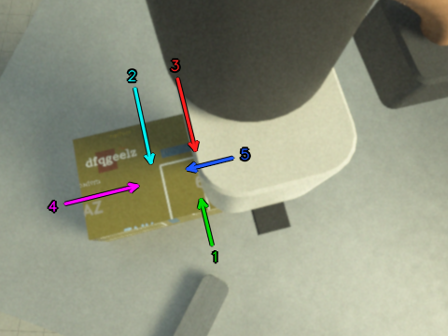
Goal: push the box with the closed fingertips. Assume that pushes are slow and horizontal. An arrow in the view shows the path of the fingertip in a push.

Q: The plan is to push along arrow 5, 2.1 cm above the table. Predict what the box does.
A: It slides along with almost no turn.
